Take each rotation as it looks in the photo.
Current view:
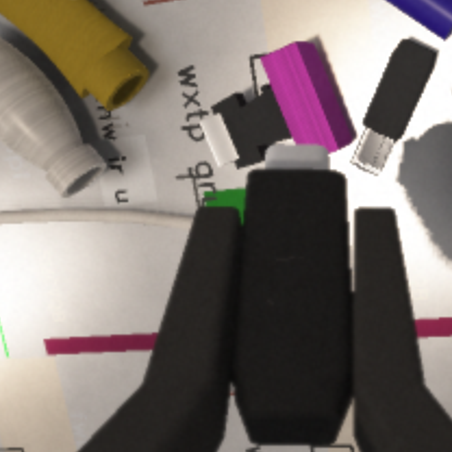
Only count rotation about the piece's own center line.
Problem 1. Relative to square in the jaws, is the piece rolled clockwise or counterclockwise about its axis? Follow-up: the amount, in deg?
3 deg clockwise
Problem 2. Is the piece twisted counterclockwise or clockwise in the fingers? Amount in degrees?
3 deg clockwise
